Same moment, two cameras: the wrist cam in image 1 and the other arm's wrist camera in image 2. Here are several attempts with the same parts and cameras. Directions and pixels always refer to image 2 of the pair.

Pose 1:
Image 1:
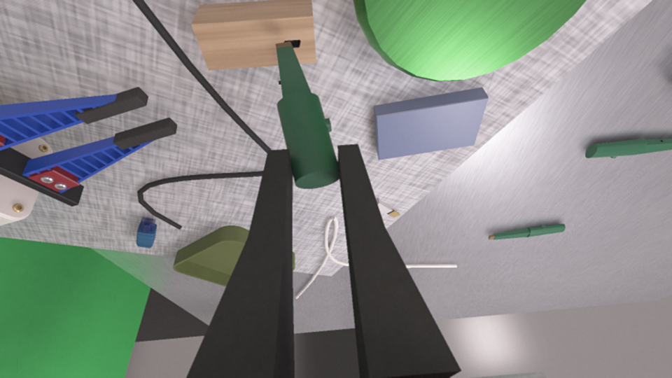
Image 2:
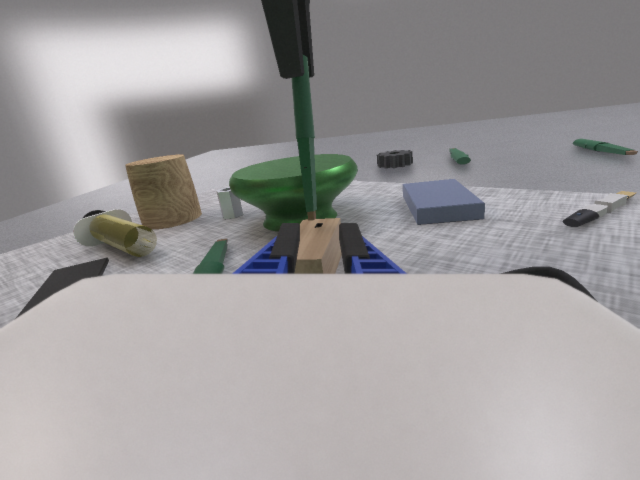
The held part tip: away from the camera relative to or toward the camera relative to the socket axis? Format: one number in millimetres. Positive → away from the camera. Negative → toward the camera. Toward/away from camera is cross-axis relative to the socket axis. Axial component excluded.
-3.5

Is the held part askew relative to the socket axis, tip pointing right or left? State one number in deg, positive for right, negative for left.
-3

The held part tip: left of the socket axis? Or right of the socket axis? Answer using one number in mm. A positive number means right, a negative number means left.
-3.4

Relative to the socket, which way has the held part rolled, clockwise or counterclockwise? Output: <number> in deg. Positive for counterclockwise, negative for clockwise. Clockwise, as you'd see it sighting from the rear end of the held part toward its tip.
0

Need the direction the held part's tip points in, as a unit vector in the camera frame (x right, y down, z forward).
[0.08, 0.97, 0.22]

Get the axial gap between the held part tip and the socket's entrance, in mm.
5.4

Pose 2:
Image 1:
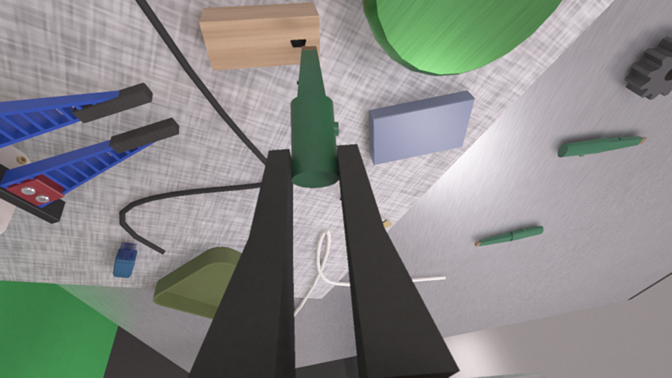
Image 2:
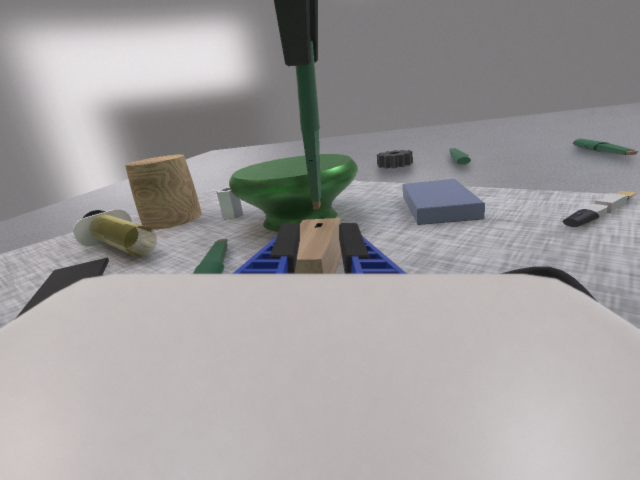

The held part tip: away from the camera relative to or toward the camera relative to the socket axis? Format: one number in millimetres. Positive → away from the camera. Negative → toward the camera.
+4.6

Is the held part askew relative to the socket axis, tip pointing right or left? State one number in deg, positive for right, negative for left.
-3

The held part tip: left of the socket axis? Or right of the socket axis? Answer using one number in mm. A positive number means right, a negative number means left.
+0.3

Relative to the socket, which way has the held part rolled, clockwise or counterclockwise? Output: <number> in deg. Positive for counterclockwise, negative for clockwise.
0

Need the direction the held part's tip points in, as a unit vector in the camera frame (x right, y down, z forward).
[0.07, 0.88, 0.47]

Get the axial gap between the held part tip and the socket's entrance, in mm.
10.0

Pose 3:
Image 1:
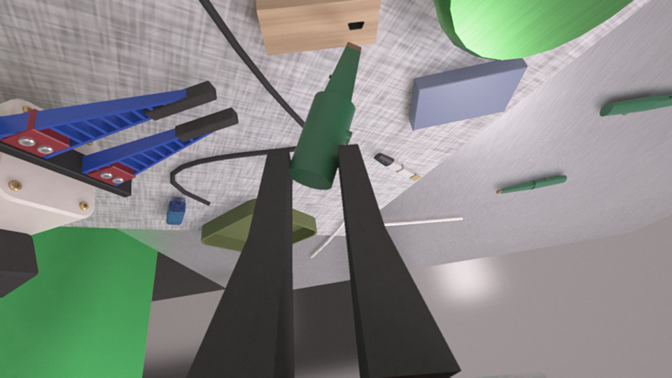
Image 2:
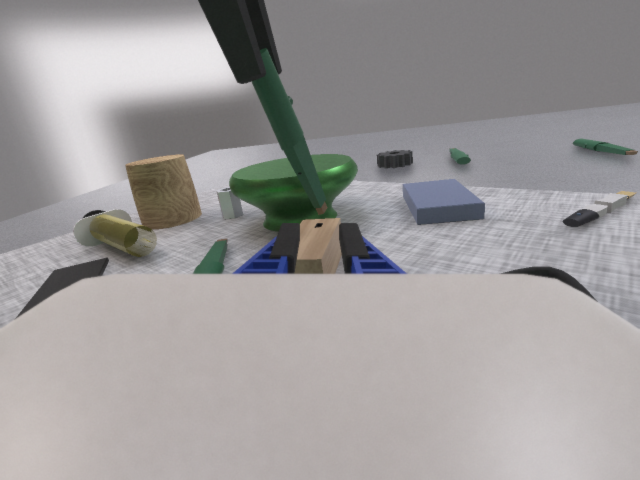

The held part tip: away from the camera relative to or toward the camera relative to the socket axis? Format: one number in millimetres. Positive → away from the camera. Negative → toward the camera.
-3.8

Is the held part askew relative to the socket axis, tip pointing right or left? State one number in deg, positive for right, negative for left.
+14

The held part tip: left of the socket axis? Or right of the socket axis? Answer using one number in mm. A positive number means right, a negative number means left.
+3.7

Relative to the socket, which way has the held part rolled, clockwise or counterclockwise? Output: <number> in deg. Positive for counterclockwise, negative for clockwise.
-17

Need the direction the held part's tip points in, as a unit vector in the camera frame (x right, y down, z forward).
[0.34, 0.71, 0.61]

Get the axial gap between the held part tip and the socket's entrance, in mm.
10.0

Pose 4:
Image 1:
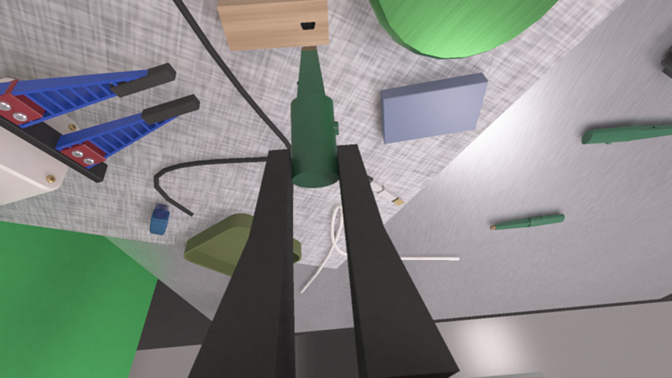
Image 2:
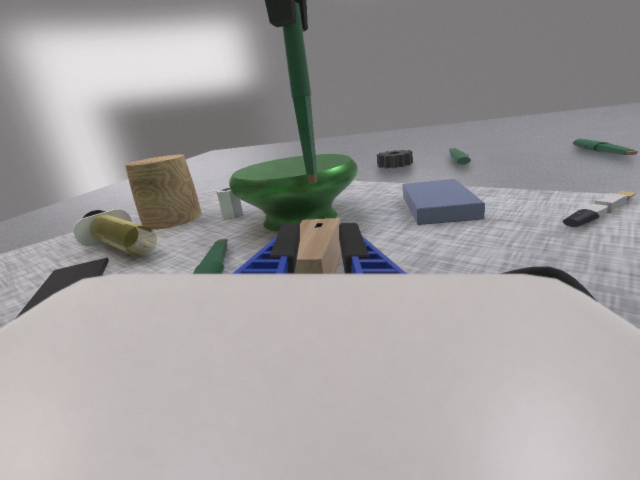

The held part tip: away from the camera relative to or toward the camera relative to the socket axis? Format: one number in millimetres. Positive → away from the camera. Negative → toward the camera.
0.0

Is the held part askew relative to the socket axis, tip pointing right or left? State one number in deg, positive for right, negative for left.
0

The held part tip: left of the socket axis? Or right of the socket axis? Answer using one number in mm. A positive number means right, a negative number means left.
0.0

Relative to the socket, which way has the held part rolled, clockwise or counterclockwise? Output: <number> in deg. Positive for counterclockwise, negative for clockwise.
0

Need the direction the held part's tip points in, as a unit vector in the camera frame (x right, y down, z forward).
[0.12, 0.92, 0.36]

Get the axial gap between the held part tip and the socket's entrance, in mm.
26.4

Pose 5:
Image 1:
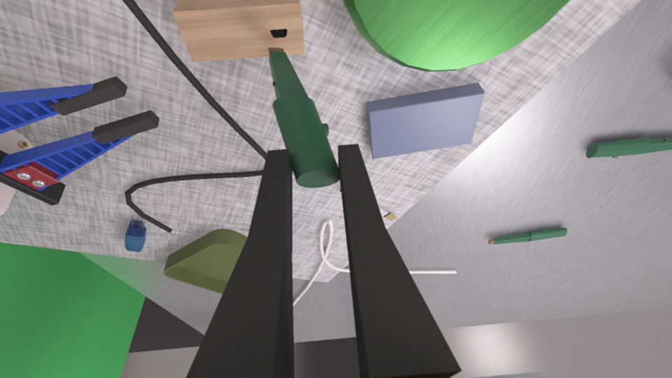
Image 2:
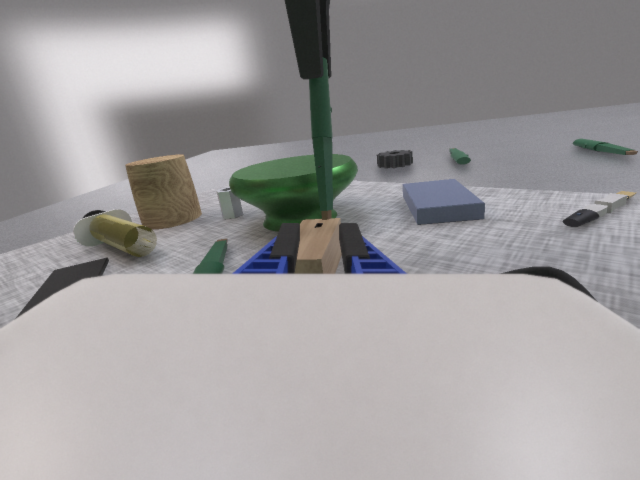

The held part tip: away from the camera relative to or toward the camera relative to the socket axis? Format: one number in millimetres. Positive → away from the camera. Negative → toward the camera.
-4.2

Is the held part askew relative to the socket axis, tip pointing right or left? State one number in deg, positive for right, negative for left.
-4

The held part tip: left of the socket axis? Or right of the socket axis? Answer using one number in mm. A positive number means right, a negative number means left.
+5.4

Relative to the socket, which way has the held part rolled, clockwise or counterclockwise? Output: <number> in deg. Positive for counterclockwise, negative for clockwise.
-14

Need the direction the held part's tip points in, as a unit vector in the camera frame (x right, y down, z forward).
[0.06, 0.98, 0.17]

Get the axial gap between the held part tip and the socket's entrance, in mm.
4.6
